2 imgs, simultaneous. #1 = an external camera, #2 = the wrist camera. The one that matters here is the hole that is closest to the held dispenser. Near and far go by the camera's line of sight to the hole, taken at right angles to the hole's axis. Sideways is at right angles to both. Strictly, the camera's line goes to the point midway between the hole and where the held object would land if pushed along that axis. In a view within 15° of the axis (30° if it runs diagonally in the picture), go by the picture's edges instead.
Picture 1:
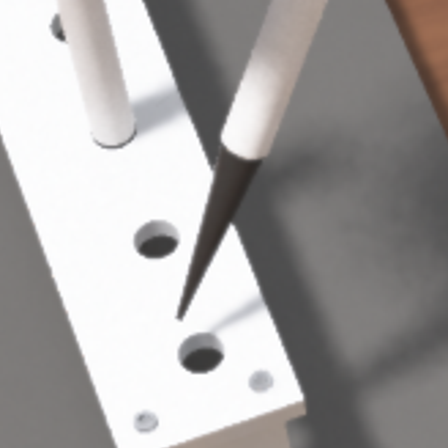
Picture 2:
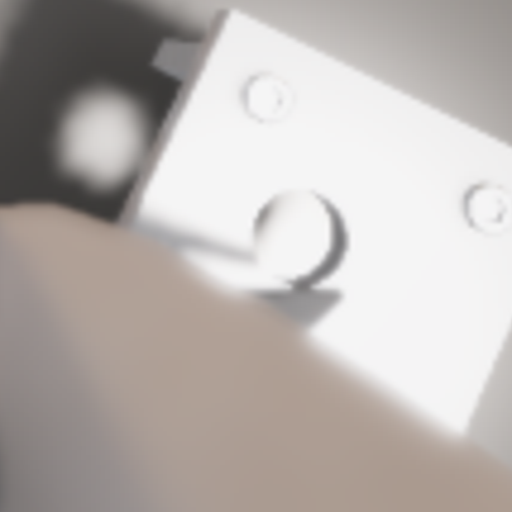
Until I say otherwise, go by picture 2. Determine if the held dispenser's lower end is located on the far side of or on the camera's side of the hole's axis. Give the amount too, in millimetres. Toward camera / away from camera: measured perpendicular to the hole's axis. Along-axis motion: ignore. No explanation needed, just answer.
Far side, 2 mm
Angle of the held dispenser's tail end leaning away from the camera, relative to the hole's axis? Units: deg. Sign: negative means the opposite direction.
-30
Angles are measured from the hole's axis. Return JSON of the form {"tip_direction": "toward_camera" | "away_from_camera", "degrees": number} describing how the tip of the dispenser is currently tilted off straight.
{"tip_direction": "away_from_camera", "degrees": 30}
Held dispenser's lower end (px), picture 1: (179, 318)
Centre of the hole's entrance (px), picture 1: (201, 353)
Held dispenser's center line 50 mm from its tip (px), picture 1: (272, 72)
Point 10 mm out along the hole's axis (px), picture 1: (193, 321)
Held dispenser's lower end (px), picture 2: (335, 295)
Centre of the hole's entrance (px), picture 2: (300, 237)
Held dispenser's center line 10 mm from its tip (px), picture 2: (303, 308)
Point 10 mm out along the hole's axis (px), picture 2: (340, 255)
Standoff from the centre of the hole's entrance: 8 mm
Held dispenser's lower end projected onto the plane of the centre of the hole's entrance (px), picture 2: (305, 280)
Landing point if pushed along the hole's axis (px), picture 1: (185, 342)
